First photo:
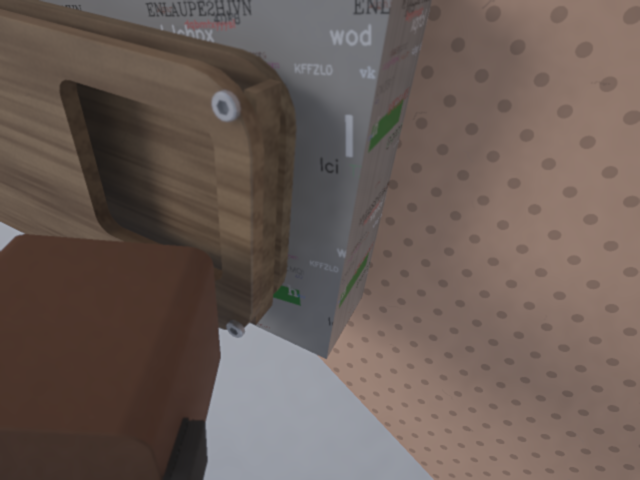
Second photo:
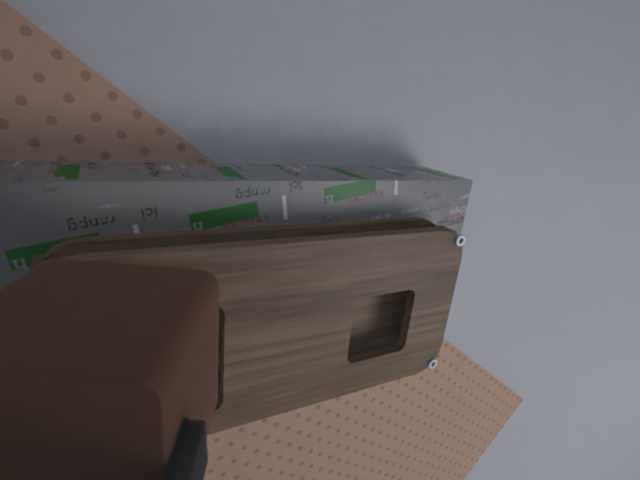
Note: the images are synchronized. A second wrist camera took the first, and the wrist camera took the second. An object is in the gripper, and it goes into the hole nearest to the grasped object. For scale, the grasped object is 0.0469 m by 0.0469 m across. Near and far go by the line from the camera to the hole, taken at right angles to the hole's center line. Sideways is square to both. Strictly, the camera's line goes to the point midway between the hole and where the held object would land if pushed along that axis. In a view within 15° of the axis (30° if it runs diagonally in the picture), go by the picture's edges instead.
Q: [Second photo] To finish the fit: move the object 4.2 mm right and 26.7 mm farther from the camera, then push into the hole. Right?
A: Not yet. Tilt the object's rear end 26° right and 3° farther from the camera, pivoting on its leading end. Then make that move, and slide it straight in.
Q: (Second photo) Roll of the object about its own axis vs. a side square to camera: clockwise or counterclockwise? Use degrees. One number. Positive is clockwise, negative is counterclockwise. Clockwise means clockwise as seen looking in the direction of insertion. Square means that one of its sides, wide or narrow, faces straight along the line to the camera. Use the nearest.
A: -32
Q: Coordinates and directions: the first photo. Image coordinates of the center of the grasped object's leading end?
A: (129, 308)
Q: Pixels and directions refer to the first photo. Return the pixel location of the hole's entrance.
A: (144, 188)
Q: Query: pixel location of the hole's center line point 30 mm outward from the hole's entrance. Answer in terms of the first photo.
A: (36, 248)
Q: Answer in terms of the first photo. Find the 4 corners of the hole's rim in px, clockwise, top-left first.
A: (53, 75), (212, 124), (223, 285), (99, 230)
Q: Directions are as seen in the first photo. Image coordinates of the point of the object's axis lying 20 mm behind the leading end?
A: (96, 373)
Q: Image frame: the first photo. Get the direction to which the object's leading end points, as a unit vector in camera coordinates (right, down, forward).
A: [0.00, -0.62, 0.79]
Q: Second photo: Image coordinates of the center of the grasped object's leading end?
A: (134, 340)
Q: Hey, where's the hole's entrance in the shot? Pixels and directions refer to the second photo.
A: (155, 373)
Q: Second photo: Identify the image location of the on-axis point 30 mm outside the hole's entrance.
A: (167, 438)
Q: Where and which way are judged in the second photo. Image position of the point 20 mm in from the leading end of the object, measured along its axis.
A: (99, 388)
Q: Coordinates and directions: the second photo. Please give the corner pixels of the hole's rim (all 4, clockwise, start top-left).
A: (66, 325), (225, 302), (223, 410), (82, 448)
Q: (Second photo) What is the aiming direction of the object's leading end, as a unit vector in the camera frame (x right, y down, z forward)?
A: [-0.03, -0.33, 0.94]
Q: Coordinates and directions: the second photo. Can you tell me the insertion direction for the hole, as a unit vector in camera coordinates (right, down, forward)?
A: [-0.46, -0.34, 0.82]
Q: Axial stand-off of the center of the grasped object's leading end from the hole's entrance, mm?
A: 17.8 mm
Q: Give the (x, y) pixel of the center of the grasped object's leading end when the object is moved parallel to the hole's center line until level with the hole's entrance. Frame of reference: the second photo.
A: (130, 309)
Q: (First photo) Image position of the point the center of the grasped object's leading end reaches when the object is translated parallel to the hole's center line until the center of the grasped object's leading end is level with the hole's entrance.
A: (175, 270)
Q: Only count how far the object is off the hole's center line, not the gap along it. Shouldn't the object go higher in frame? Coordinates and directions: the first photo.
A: Yes
